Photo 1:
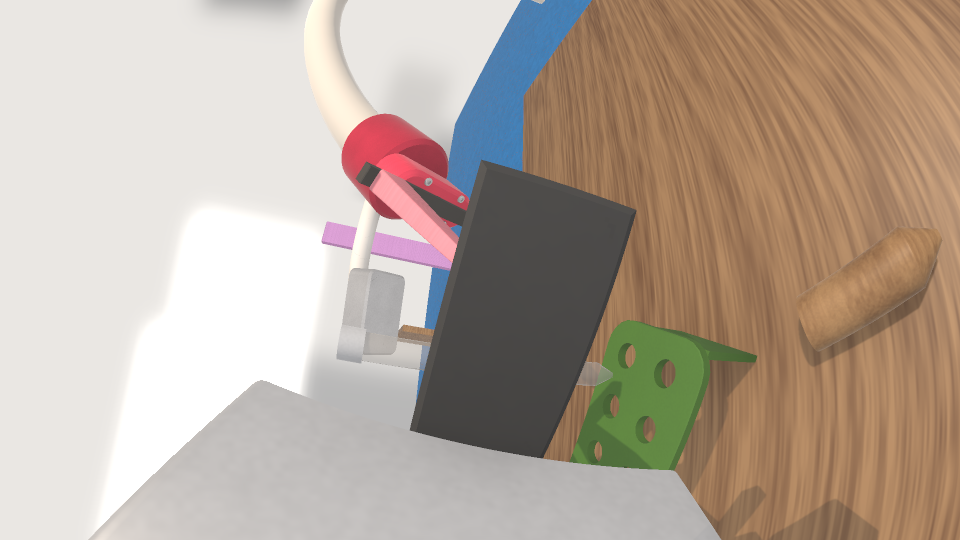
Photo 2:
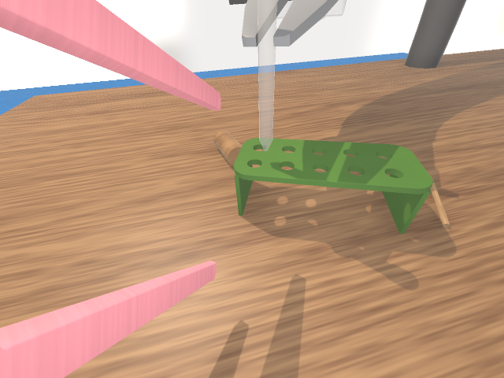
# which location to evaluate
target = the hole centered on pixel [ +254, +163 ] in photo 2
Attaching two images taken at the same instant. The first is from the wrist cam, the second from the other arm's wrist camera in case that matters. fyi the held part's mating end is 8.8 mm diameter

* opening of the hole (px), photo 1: x=626, y=355
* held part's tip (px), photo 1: x=611, y=375
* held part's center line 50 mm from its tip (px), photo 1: x=490, y=364
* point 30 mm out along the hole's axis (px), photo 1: x=566, y=349
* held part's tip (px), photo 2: x=265, y=150
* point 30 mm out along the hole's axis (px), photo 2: x=253, y=121
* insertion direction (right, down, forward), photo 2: [0.04, 0.77, 0.64]
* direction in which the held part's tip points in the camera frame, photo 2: [0.03, 0.76, 0.65]
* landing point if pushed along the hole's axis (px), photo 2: x=265, y=161
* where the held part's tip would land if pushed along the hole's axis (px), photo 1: x=627, y=375

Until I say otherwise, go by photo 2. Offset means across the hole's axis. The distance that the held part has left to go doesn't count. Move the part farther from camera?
No

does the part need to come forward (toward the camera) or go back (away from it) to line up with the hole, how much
forward, 2.5 mm

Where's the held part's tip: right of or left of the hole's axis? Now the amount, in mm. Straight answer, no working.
right, 7.9 mm
